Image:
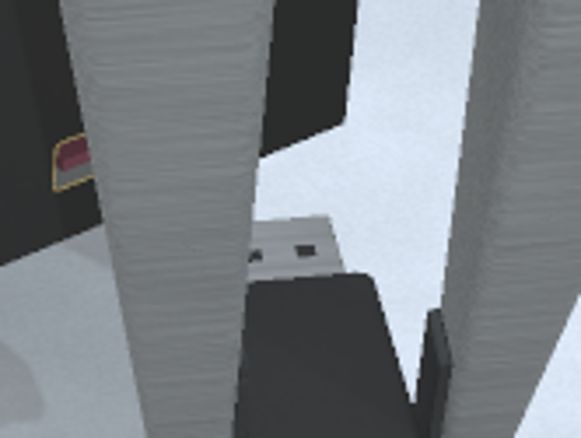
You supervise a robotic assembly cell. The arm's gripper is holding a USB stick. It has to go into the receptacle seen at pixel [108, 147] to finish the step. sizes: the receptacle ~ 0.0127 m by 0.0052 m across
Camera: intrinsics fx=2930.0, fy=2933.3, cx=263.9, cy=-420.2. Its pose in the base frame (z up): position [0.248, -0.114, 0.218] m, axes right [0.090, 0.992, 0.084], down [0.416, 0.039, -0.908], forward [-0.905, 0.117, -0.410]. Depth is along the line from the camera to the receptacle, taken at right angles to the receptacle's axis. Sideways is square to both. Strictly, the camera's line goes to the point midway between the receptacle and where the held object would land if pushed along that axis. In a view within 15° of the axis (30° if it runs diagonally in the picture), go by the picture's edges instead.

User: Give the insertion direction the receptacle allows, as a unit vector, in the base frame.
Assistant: [-0.83, -0.56, 0.00]
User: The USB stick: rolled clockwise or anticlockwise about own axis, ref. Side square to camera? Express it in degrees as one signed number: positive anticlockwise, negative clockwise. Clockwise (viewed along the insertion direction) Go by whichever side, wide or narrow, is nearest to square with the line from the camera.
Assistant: -13
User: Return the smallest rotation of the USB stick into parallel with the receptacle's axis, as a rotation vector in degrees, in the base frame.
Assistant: [-1, 1, 30]
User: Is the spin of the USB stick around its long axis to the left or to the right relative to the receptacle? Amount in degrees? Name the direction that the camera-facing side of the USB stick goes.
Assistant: left, 4 degrees
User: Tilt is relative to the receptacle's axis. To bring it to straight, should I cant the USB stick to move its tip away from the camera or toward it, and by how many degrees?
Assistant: Tip toward the camera, 22°
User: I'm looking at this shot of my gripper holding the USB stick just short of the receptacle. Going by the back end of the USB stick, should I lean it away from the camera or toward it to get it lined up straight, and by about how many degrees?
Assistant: Away from the camera, 22°
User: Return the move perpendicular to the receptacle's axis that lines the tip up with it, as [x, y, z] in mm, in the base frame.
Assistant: [6.7, -9.8, 8.3]
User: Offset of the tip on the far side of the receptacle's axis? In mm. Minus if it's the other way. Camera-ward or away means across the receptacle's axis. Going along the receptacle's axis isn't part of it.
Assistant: 14.1
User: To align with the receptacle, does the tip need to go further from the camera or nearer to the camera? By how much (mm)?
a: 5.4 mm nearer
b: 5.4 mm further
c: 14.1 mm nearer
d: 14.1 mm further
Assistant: c
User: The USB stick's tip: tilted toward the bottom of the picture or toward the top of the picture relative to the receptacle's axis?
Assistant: up
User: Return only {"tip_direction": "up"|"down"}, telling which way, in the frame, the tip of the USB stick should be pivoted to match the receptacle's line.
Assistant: {"tip_direction": "down"}
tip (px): (269, 237)
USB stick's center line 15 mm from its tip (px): (294, 333)
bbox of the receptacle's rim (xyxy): [54, 104, 161, 189]
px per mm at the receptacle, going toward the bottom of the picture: 10.4
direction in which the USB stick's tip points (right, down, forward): [-0.16, -0.40, 0.90]
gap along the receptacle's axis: 11.7 mm
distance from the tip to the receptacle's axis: 14.5 mm
